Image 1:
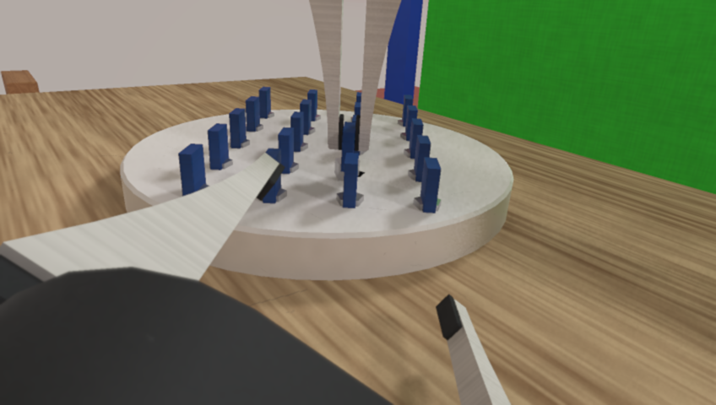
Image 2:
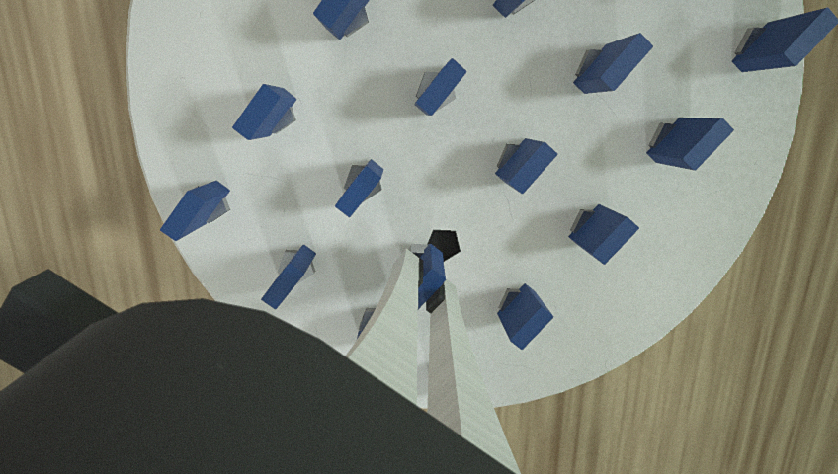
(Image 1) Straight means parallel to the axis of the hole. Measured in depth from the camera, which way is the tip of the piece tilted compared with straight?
Away from the camera

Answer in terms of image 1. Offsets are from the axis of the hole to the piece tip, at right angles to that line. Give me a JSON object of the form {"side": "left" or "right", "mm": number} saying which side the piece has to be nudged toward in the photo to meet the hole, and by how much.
{"side": "right", "mm": 3.7}

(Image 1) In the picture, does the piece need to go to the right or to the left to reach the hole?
It needs to go to the right.

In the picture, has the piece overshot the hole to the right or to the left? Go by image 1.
It has overshot to the left.

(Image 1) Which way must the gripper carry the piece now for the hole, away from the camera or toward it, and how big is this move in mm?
Away from the camera, 8.9 mm.

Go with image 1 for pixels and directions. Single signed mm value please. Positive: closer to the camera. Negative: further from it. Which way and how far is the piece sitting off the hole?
8.9

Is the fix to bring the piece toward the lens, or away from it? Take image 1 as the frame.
Away from the lens, 8.9 mm.
